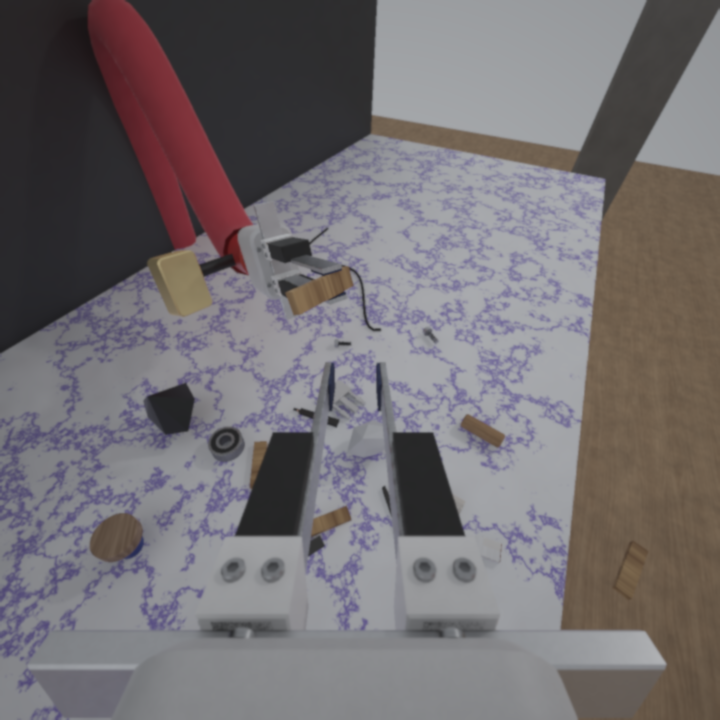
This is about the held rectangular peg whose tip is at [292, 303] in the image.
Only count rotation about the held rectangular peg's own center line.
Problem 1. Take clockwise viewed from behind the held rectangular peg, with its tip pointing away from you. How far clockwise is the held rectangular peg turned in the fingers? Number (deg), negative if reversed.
8
